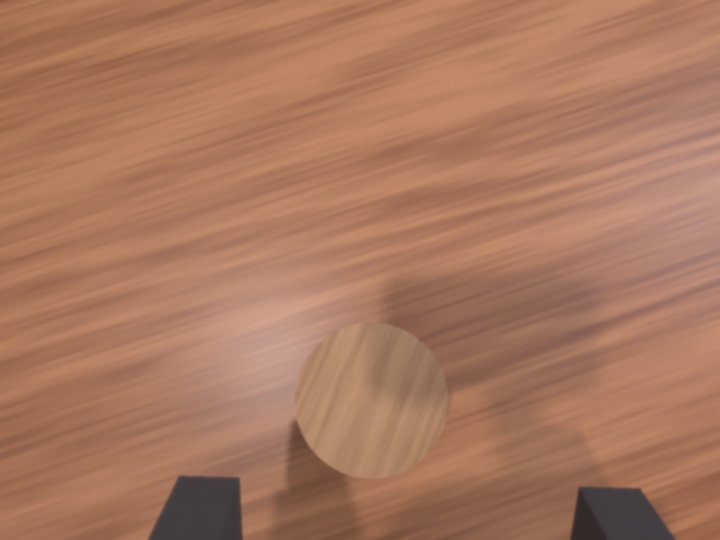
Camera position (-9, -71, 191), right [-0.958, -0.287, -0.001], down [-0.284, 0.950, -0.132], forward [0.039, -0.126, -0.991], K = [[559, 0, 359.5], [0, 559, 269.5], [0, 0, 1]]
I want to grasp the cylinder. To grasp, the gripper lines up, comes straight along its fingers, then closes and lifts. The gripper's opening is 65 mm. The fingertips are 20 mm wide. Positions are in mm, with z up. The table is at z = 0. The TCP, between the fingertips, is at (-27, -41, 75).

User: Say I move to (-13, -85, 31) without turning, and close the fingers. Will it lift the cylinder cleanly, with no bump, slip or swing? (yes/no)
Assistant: no

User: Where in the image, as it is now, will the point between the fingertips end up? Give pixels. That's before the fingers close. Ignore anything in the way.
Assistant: (390, 302)

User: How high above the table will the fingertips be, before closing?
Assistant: 31 mm
